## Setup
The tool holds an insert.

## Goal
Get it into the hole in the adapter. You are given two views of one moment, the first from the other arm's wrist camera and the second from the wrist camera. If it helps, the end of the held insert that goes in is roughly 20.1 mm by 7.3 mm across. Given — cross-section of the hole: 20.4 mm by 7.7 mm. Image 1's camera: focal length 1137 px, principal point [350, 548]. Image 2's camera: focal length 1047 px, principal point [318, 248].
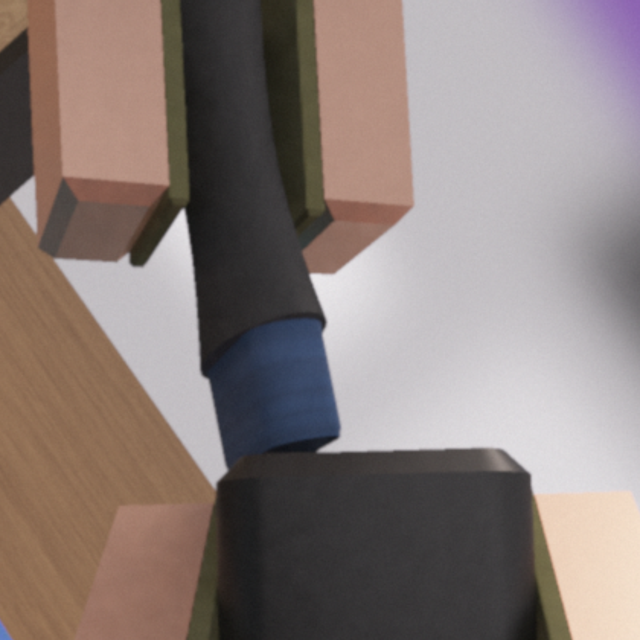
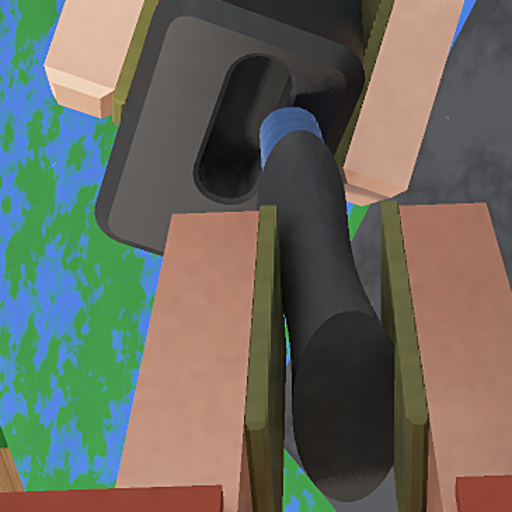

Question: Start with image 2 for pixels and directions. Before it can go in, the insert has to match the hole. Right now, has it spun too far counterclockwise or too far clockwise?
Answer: counterclockwise
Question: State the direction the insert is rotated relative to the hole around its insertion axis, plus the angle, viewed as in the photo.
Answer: counterclockwise, 23°
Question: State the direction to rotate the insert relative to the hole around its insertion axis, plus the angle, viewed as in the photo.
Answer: clockwise, 23°
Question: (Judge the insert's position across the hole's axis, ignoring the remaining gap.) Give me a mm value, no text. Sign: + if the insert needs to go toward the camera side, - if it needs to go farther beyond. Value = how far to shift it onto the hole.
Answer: 4
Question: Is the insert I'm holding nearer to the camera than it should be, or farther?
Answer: It's farther than it should be.
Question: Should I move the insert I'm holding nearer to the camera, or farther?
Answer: I should move it nearer.
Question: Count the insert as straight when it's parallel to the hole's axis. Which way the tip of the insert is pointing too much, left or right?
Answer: It points too much to the left.
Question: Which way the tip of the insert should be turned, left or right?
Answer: It should be turned to the right.
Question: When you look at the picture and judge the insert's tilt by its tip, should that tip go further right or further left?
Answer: The tip should go further right.
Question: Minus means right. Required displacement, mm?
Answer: 7 mm
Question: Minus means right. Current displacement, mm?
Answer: -7 mm
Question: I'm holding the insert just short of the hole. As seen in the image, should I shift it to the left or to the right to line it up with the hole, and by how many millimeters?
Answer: To the left, 7 mm
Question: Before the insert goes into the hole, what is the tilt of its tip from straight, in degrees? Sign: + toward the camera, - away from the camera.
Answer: +2°
